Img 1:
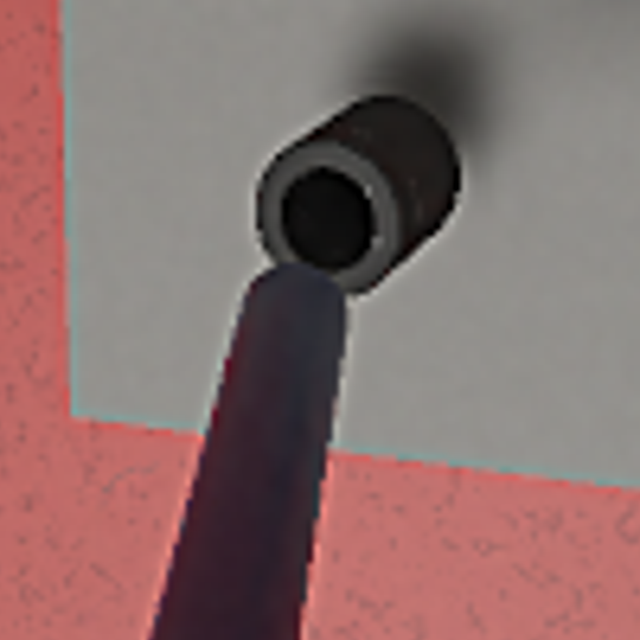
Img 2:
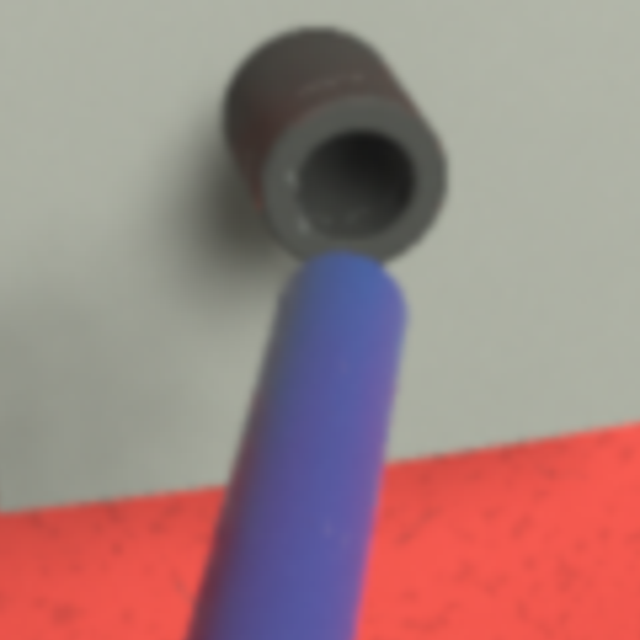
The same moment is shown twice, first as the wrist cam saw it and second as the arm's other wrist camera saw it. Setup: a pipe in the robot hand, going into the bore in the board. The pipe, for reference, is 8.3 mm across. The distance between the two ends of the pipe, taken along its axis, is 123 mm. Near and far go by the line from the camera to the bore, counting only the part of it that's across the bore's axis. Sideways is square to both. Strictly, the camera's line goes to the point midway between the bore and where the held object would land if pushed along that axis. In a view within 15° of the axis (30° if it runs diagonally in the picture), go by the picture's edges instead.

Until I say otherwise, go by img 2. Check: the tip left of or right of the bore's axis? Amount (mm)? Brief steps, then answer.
Tip at (342, 313), bore at (356, 187)
Gap along the axis ≈ 21.0 mm
Pushed straight in, it lands at (274, 187)
Its miss has a component of 71.0 px left
Scale that way ≈ 14.11 px/mm
Offset = 71.0 / 14.11 = 5.0 mm
Answer: Left, 5.0 mm
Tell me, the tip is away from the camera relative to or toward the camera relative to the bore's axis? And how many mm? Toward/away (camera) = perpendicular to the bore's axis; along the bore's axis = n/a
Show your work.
Img 2: tip at (342, 313), bore at (356, 187)
Img 1: tip at (294, 317), bore at (326, 219)
Let g be the gap along the axis, d the offset away from img 2's camera, and s the offset to the right in img 2
s ≈ -5.0 mm
In img 2 it looks 6.5 mm out along the axis: 0.45 g + 0.89 d + 0.02 s = 6.5
In img 1 it looks 6.1 mm out along the axis: 0.47 g - 0.22 d + 0.86 s = 6.1
Solving: g = 20.7 mm, d = -3.1 mm
Answer: Toward, 3.1 mm
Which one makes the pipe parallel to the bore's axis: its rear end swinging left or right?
Right
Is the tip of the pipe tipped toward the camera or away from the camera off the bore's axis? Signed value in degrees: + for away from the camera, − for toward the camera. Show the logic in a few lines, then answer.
Tip at (342, 313)
30 mm back along its center line: (295, 525)
If it were straight, that would be at (467, 540)
The difference has a component of 81.6 px toward the camera
At about 15.25 px/mm, that's 81.6 / 15.25 = 5.4 mm
Its rear end leans asin(5.4 / 30) = 10° that way, so its tip points away from the camera
Answer: 10
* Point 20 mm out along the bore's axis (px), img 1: (229, 295)
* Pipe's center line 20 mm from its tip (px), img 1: (268, 437)
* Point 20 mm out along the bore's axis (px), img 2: (428, 304)
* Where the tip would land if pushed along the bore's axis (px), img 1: (391, 234)
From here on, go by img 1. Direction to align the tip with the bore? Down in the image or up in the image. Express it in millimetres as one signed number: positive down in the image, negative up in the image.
-0.6
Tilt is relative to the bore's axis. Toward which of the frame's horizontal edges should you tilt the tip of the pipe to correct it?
Toward the bottom edge
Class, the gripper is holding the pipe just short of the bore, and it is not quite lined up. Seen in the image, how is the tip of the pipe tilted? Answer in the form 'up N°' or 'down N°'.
up 3°
